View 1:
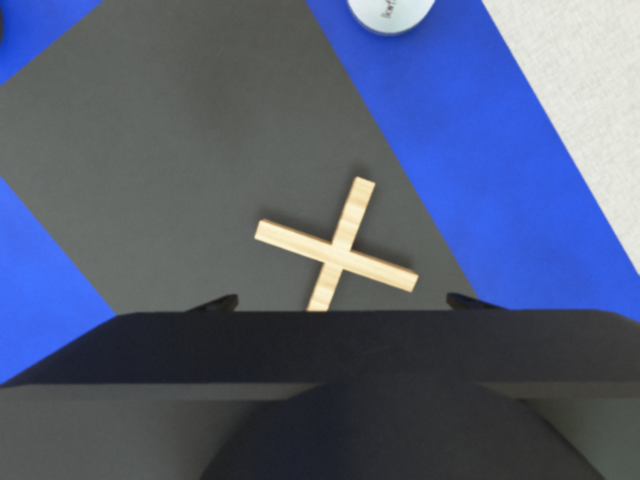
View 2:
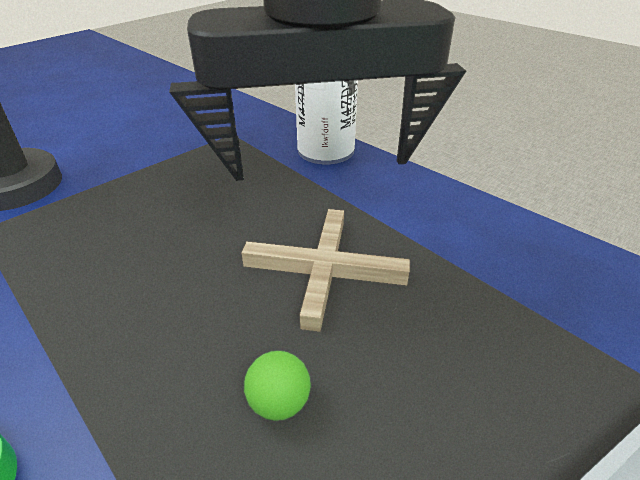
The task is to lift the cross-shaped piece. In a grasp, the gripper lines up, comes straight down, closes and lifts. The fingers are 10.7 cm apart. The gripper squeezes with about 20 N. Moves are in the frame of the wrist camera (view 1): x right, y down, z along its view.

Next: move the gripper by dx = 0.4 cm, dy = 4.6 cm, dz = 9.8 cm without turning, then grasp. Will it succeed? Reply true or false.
false

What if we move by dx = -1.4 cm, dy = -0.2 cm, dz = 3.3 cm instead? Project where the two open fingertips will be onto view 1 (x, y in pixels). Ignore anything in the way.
[232, 285] and [400, 283]

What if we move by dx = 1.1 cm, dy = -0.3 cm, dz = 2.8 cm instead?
[269, 285] and [442, 283]
